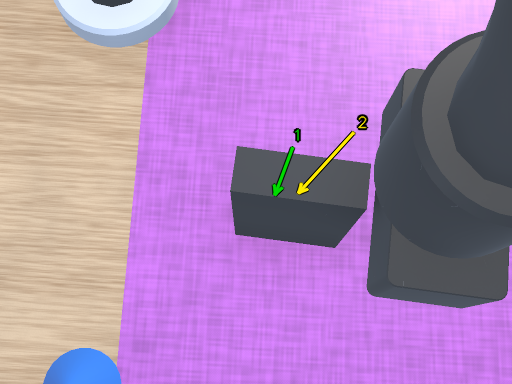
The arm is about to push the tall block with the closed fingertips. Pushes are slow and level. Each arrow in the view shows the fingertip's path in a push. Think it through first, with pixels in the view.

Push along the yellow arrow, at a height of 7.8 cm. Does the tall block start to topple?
Center of mass: (293, 204)
Path: (353, 133) to (298, 192)
The push is 7.8 cm up, and the edge of the base is 1.4 cm past the center of mass.
Tipping takes table friction over about 0.2, and most tables have more.
Answer: Yes.
